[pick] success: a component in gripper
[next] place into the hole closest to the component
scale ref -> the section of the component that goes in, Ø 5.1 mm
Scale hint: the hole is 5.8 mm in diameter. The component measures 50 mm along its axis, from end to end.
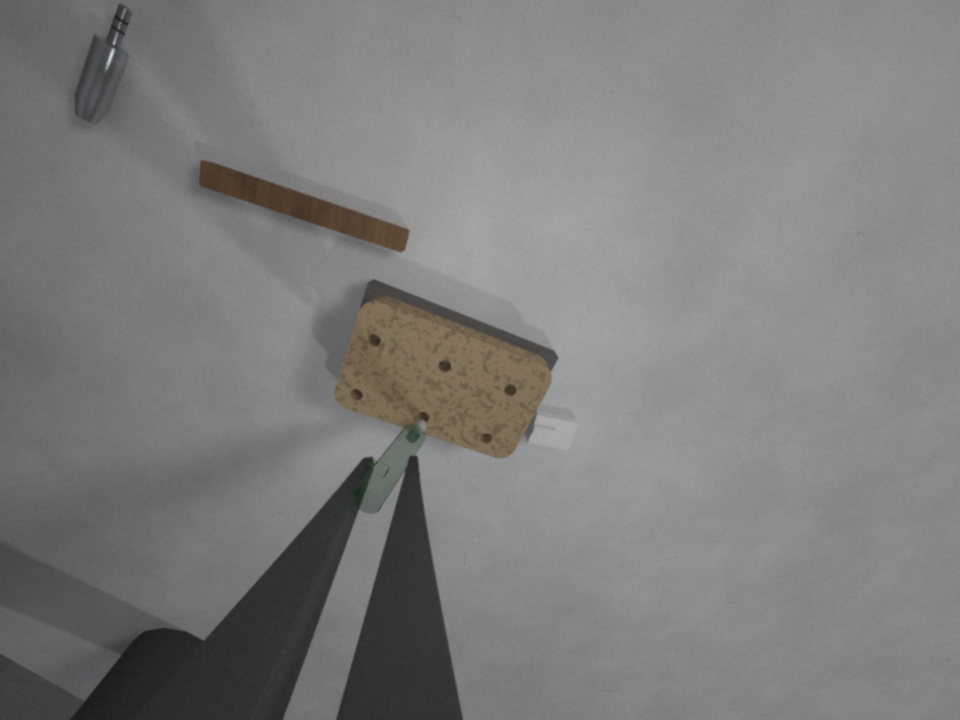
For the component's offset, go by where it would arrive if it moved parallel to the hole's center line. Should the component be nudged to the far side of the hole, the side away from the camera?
No

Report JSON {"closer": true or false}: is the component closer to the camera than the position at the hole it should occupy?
{"closer": false}

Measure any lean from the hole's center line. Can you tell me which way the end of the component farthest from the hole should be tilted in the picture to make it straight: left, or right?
Right
